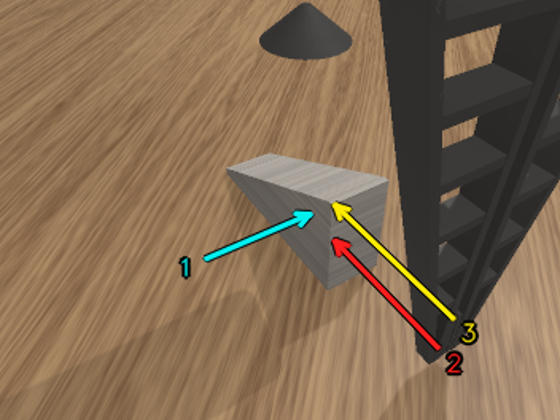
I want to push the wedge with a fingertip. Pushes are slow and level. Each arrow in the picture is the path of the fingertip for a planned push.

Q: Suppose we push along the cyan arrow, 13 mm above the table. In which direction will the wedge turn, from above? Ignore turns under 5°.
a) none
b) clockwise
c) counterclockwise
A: c
